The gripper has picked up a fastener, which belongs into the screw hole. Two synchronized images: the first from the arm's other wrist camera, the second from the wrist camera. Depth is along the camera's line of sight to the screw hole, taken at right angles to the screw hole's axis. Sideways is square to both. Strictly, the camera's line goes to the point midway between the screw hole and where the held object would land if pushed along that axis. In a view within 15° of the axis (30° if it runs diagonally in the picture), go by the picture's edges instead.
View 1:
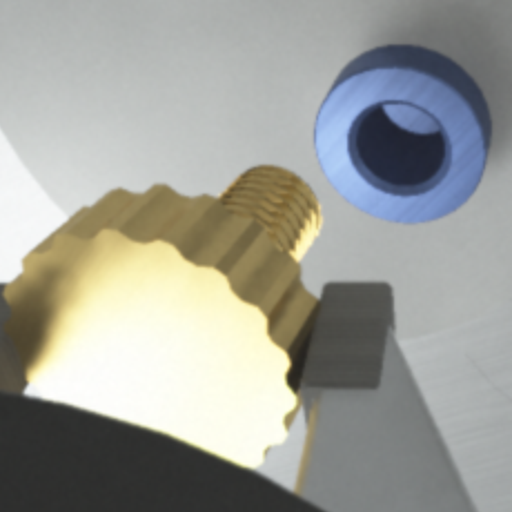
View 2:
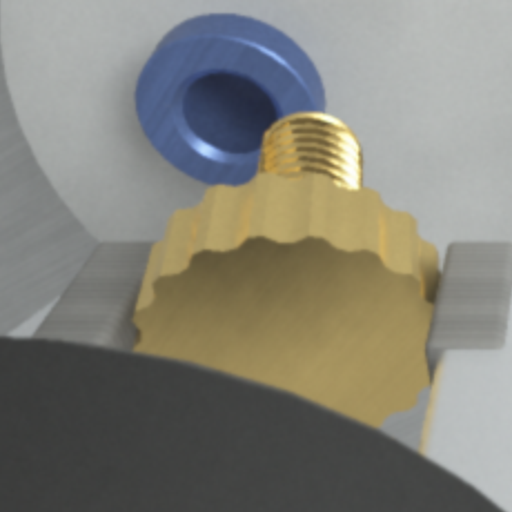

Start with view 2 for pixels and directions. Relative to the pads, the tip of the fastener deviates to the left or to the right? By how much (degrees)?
Left, 10.5 degrees

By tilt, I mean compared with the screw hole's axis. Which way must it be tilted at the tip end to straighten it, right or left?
right

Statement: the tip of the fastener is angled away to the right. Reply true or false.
false

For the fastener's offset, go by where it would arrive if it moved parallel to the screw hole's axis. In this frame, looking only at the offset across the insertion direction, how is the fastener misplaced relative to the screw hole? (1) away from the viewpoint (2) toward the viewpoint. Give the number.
2

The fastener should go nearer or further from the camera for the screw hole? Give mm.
Further, 10 mm.

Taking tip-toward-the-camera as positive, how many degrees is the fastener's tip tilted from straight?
2.2 degrees
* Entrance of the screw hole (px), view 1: [399, 150]
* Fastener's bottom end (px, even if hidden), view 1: [277, 206]
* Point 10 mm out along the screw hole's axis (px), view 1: [388, 178]
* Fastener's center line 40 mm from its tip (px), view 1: [165, 344]
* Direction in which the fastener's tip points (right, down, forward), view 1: [0.18, -0.56, 0.81]
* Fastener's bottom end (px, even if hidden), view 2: [313, 151]
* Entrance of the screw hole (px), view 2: [228, 118]
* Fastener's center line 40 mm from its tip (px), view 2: [299, 324]
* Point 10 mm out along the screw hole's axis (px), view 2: [216, 146]
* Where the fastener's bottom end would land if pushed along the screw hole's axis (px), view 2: [326, 101]
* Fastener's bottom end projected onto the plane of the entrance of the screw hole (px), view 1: [304, 156]
